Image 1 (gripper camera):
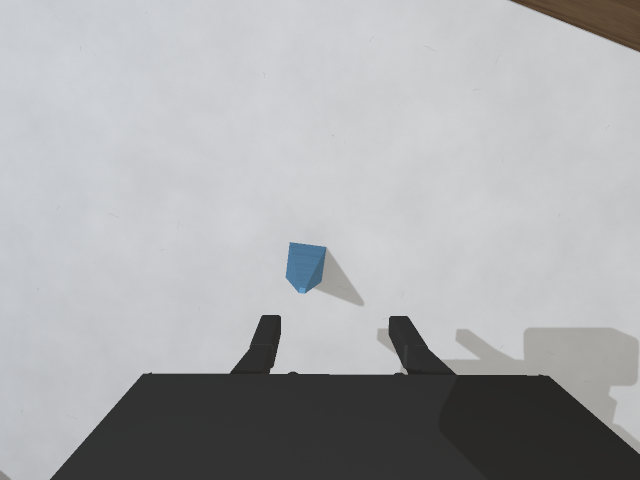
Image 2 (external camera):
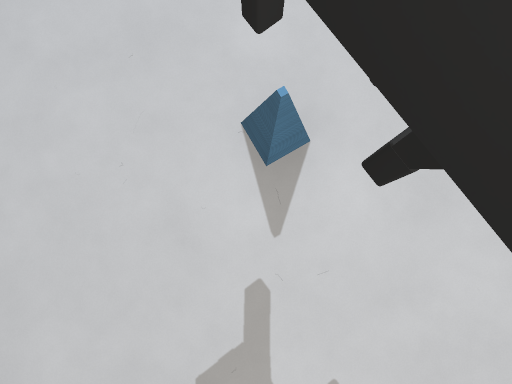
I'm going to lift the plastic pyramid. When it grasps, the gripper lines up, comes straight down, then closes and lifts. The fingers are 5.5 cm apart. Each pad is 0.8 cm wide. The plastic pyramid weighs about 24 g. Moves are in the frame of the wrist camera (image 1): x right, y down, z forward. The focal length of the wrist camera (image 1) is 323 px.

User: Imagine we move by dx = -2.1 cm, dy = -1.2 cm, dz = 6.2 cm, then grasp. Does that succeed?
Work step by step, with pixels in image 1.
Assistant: Open fingertips: (262, 284) and (340, 284)
Their height above the table: 5.2 cm
Way in: clear.
The fingers overlap it by 1.8 cm from their tips.
Width at the pads: 1.1 cm
Once gripped, the pads press on it about 10° from head-on.
Weight: about 24 g
Center of mass: (305, 268), 0.2 cm horizontally from the middle of where it's gripped
The pads can hold that.
Answer: Yes
